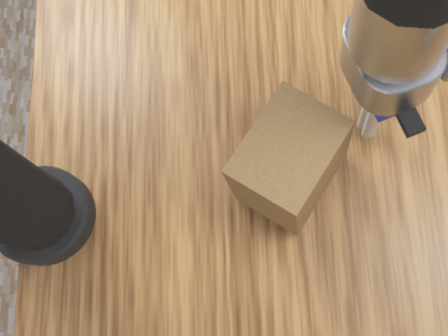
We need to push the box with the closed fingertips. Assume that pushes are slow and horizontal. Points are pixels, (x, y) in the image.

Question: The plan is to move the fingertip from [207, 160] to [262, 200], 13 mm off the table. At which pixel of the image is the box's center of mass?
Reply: [290, 163]

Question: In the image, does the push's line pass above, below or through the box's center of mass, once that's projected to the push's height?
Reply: Below it

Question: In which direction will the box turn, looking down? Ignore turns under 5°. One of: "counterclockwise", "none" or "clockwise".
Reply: counterclockwise
